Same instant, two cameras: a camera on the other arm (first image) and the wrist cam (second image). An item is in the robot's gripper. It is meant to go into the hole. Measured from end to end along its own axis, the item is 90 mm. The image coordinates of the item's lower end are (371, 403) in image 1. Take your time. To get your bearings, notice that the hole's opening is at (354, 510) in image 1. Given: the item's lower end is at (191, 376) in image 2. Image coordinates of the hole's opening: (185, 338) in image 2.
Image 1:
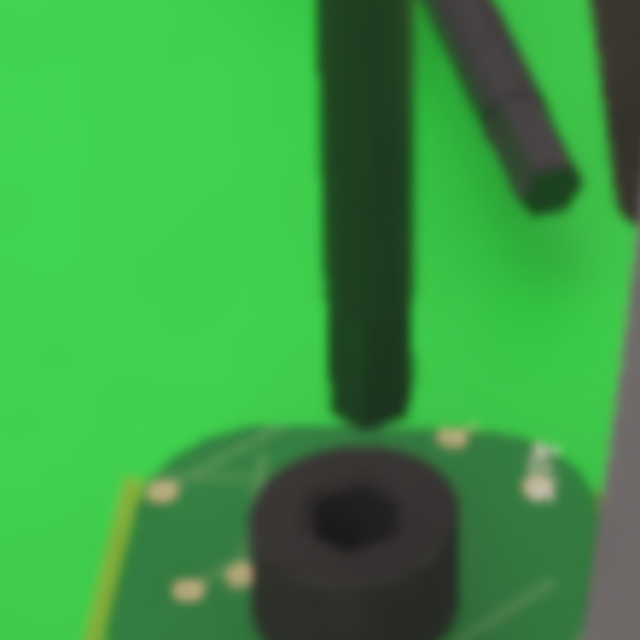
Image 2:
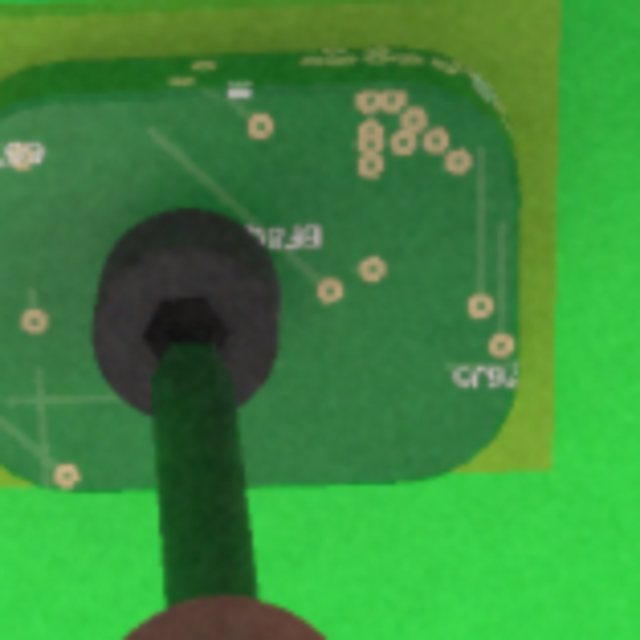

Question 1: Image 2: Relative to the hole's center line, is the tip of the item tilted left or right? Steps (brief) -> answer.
Tip at (191, 376)
30 mm back along its center line: (208, 559)
If it were straight, that would be at (173, 563)
The difference has a component of 34.0 px right
At about 15.53 px/mm, that's 34.0 / 15.53 = 2.2 mm
Its back end leans asin(2.2 / 30) = 4° that way, so its tip points left
=> left
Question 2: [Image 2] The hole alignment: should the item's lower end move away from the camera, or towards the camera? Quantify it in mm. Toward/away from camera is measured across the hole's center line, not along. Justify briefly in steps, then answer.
Image 2: tip at (191, 376), hole at (185, 338)
Image 1: tip at (371, 403), hole at (354, 510)
Let g be the gap along the axis, d the offset away from image 2's camera, and s the offset to the right in image 2
s ≈ 0.7 mm
In image 2 it looks 2.6 mm out along the axis: 0.39 g + 0.92 d = 2.6
In image 1 it looks 6.8 mm out along the axis: 0.74 g + 0.18 d - 0.65 s = 6.8
Solving: g = 10.2 mm, d = -1.5 mm
=> away, 1.5 mm
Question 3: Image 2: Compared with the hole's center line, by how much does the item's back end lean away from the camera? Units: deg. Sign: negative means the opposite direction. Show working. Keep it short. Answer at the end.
If it were straight, the item would be seen about 23° from end-on
It's seen about 23° from end-on
Its back end leans 23 - 23 = 0°
=> 0
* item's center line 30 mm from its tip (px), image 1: (365, 50)
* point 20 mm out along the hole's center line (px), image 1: (350, 276)
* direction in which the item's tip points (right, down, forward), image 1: [-0.10, 0.82, 0.57]
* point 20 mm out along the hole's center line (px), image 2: (173, 451)
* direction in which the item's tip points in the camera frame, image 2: [-0.02, -0.56, 0.83]
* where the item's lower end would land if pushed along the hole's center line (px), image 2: (196, 320)
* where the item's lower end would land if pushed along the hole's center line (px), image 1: (373, 520)
